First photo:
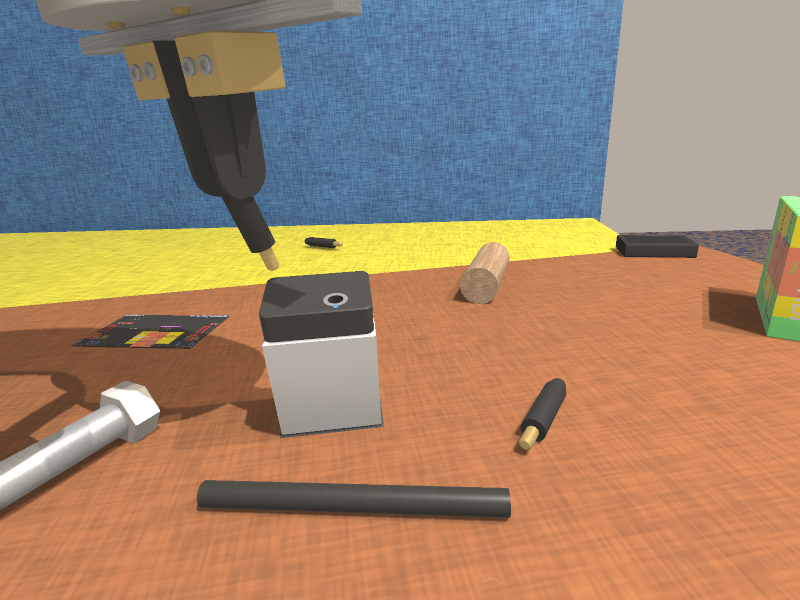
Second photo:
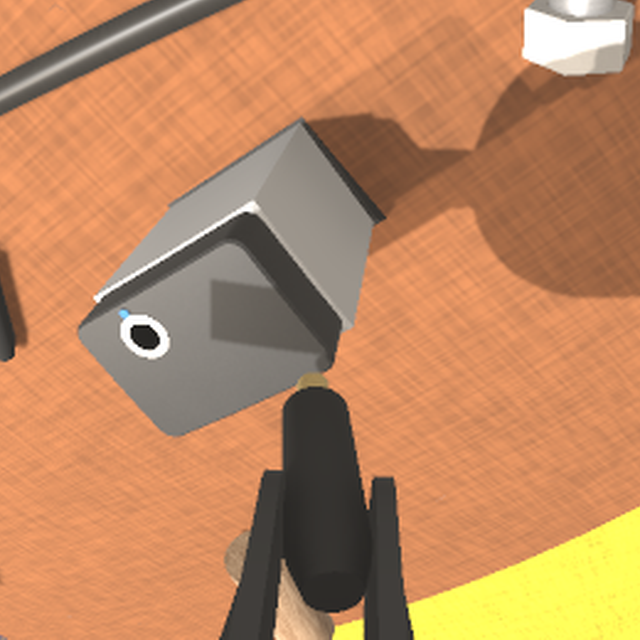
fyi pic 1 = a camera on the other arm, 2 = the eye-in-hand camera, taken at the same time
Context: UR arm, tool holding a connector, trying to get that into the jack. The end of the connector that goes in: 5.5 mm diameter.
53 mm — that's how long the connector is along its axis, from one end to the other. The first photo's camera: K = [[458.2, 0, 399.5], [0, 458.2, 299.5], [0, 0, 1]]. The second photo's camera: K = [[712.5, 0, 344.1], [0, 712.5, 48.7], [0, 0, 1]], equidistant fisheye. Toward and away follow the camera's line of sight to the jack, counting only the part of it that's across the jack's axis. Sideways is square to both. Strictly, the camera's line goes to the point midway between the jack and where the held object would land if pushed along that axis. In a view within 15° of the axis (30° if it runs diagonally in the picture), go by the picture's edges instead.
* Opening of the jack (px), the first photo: [335, 299]
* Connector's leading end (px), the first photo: [274, 267]
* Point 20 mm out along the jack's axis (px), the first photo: [330, 254]
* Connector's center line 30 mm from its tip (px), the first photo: [241, 204]
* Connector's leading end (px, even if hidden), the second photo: [312, 383]
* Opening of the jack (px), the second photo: [144, 336]
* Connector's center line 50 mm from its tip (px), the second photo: [331, 576]
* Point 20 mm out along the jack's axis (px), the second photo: [103, 399]
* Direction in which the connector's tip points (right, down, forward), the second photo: [-0.08, -0.02, 1.00]
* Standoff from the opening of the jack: 0.53 cm
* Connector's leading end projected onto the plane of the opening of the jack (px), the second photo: [317, 366]
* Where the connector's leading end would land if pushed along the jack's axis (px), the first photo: [276, 278]
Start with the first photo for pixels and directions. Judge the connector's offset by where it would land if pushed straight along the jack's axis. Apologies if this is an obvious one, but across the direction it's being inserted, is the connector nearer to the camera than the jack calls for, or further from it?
further
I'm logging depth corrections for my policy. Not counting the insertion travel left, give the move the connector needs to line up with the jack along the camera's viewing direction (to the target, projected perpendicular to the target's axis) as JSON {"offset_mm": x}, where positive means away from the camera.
{"offset_mm": -24.0}
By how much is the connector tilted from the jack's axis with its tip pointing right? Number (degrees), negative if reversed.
+15
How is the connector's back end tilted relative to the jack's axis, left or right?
Left
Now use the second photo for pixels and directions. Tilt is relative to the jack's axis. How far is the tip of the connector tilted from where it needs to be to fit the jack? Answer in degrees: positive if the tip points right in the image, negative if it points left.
-6°
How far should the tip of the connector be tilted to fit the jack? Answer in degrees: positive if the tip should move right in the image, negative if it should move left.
+6°
